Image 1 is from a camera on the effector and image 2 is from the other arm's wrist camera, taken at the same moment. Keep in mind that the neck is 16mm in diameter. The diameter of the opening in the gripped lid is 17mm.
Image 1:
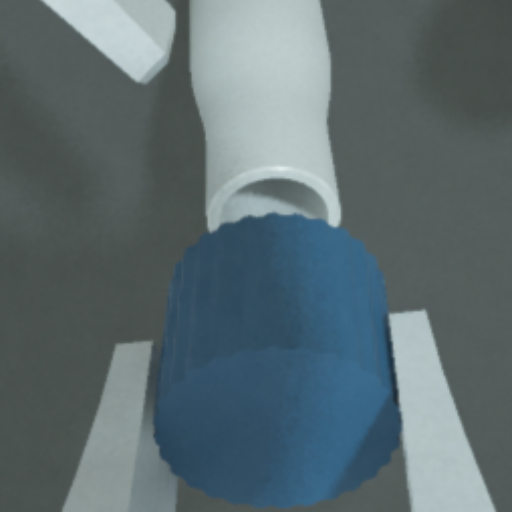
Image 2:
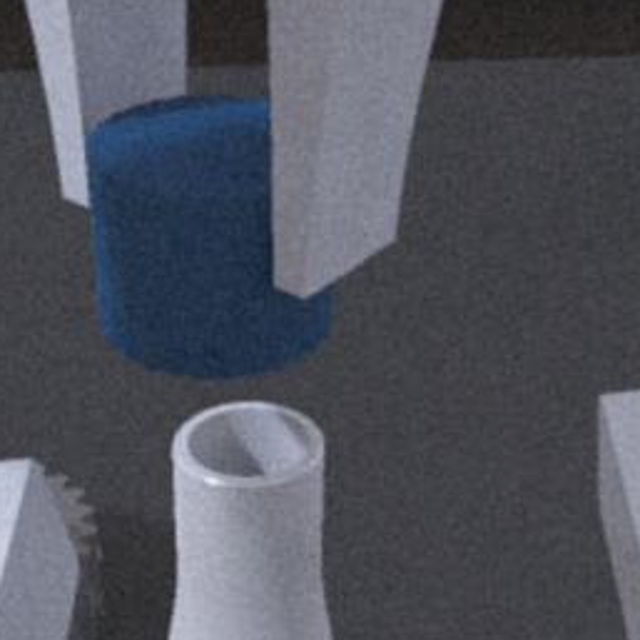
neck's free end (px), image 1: (274, 220)
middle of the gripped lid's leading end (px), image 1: (278, 296)
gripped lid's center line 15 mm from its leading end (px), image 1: (278, 406)
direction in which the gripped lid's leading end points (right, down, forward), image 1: [-0.06, -0.63, 0.77]
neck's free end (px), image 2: (248, 441)
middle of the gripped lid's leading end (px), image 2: (218, 313)
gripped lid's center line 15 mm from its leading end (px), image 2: (215, 174)
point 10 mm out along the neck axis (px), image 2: (248, 359)
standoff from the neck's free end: 17 mm
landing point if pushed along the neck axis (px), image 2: (221, 459)
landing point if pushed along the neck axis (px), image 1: (269, 192)
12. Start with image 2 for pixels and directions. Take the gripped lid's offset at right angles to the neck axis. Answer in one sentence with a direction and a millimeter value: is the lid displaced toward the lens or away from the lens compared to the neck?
It is displaced 3 mm toward the lens.
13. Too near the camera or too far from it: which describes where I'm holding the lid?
Too near the camera.
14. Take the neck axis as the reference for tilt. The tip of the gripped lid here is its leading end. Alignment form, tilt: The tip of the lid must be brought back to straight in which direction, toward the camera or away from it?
The tip must be brought back 4° toward the camera.
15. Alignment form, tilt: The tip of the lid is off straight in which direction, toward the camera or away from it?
The tip is off straight by 4° away from the camera.
